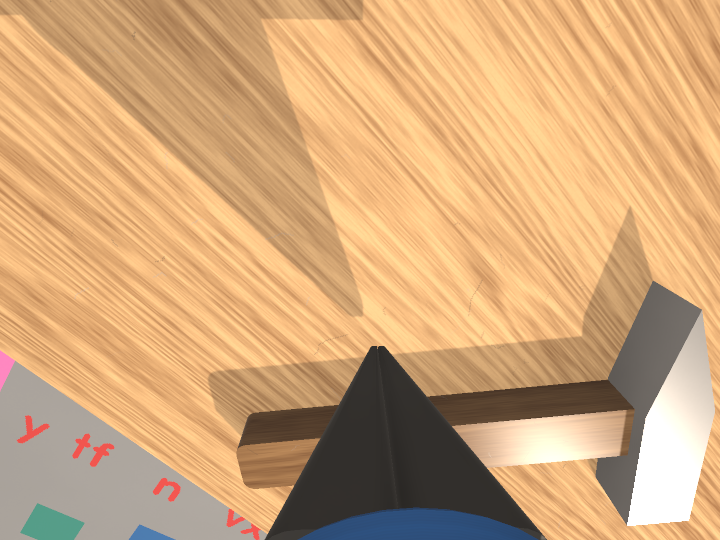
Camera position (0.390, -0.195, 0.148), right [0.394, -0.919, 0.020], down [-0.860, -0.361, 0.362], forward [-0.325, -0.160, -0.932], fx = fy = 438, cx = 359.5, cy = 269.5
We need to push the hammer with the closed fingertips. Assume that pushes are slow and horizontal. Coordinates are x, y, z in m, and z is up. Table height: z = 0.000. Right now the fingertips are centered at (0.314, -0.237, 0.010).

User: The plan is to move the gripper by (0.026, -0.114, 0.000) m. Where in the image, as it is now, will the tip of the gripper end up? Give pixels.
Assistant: (673, 394)

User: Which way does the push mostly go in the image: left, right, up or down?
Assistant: right

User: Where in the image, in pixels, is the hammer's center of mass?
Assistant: (630, 426)

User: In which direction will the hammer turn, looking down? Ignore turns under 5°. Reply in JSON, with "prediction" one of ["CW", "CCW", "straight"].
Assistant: {"prediction": "CW"}

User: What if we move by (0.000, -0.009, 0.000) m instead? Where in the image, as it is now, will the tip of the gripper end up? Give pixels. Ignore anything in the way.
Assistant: (399, 360)

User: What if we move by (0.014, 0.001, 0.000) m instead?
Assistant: (392, 319)

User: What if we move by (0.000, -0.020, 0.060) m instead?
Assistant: (464, 508)
